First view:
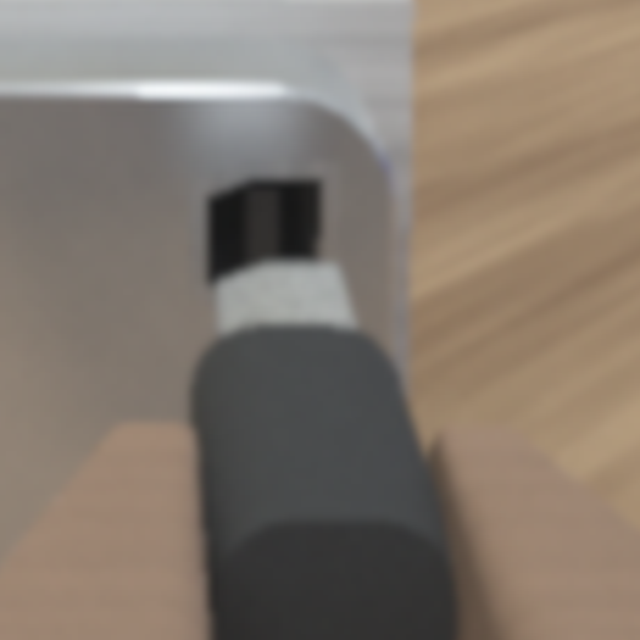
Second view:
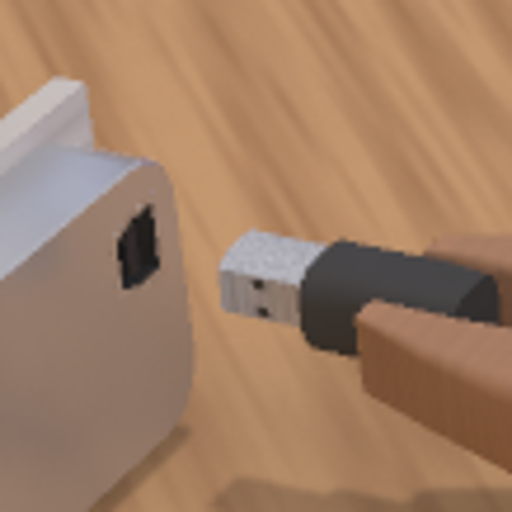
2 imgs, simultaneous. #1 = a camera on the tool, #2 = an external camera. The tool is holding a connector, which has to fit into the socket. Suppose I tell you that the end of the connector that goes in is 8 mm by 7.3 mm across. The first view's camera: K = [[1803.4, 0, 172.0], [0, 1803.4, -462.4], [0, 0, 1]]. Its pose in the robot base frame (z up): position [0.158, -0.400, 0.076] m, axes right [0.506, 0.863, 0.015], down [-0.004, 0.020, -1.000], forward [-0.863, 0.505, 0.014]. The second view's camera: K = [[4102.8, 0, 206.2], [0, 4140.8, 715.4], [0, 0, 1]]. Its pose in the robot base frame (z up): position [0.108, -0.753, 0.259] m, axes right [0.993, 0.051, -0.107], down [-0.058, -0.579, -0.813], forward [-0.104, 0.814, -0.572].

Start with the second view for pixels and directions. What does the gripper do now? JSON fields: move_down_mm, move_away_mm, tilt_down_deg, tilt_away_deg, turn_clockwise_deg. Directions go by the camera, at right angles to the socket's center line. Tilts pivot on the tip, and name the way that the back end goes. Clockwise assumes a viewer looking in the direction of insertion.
{"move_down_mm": -0.3, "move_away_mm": 0.1, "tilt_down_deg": 0, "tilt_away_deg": 0, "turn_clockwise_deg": 0}

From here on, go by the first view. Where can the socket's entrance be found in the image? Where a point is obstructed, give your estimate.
x=263, y=240

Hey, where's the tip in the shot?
x=276, y=327

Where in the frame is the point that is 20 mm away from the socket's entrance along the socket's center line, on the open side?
x=288, y=370

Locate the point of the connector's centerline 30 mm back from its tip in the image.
x=330, y=612

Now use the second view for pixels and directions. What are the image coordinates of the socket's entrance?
x=137, y=251

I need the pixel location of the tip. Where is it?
x=235, y=274

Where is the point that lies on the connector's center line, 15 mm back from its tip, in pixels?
x=346, y=298

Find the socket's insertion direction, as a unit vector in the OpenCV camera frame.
[-0.84, -0.23, 0.49]

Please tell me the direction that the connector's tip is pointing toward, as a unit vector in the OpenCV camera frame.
[-0.84, -0.23, 0.48]

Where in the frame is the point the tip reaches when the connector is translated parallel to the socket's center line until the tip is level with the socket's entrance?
x=136, y=253

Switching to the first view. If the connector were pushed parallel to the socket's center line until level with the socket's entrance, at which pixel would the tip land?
x=260, y=243

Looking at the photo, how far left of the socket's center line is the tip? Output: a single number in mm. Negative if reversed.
0.2
